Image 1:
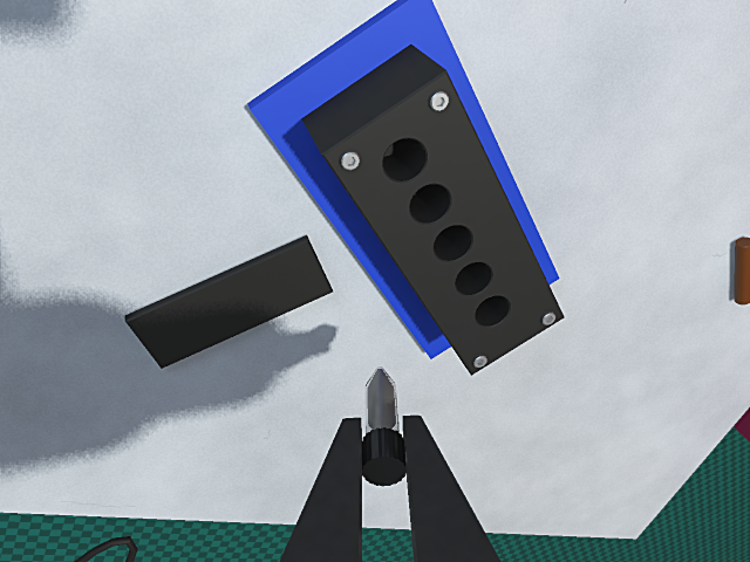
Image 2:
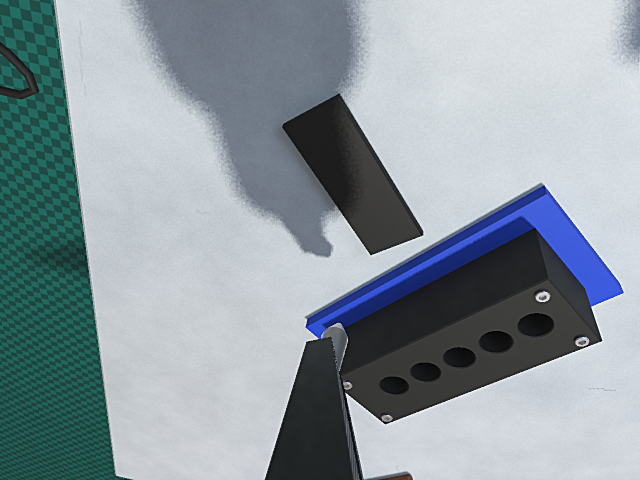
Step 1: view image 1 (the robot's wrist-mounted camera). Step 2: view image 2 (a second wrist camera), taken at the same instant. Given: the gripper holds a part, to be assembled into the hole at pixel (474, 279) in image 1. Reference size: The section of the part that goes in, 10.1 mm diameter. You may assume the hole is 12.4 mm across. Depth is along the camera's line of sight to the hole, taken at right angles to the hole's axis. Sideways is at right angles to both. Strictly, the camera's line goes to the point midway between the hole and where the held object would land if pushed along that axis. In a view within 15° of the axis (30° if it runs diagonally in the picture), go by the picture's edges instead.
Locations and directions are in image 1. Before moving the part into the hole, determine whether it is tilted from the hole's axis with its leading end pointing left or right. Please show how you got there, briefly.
Leading end at (379, 369)
30 mm back along its center line: (382, 436)
If it were straight, that would be at (407, 433)
The difference has a component of 22.9 px left
At about 3.34 px/mm, that's 22.9 / 3.34 = 6.9 mm
Its rear end leans asin(6.9 / 30) = 13° that way, so its leading end points right
So: right

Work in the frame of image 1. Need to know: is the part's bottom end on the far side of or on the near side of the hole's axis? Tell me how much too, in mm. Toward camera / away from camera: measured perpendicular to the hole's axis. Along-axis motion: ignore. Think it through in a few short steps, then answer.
Image 1: leading end at (379, 369), hole at (474, 279)
Image 2: leading end at (338, 325), hole at (425, 372)
Let g be the gap along the axis, d the offset away from image 1's camera, and s the offset to the right in image 1
s ≈ -41.4 mm
In image 1 it looks 5.5 mm out along the axis: 0.65 g + 0.75 d + 0.11 s = 5.5
In image 2 it looks -33.5 mm across the axis (right is positive): -0.84 d + 0.54 s = -33.5
Solving: g = 0.2 mm, d = 13.3 mm
So: far side, 13.3 mm
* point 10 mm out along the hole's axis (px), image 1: (486, 296)
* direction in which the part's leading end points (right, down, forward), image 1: [-0.02, -0.57, 0.82]
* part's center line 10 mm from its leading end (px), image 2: (334, 339)
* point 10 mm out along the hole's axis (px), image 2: (425, 392)
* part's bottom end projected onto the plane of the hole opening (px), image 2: (339, 324)
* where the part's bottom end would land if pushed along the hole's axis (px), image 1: (379, 368)
